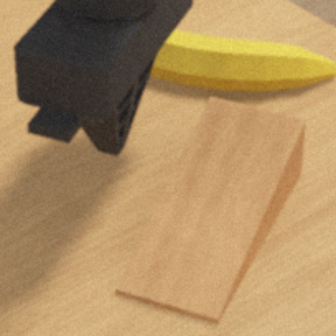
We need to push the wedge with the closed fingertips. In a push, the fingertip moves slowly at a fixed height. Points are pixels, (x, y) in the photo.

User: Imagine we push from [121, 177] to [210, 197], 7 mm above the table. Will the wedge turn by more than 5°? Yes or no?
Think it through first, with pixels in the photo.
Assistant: In the photo, it goes mostly right.
The center of mass is at [225, 192]. Projected to the push's height, it's at [225, 199].
The push's line passes through the center of mass.
Pushing right, through the center of mass, slides it with almost no turn.
Answer: No
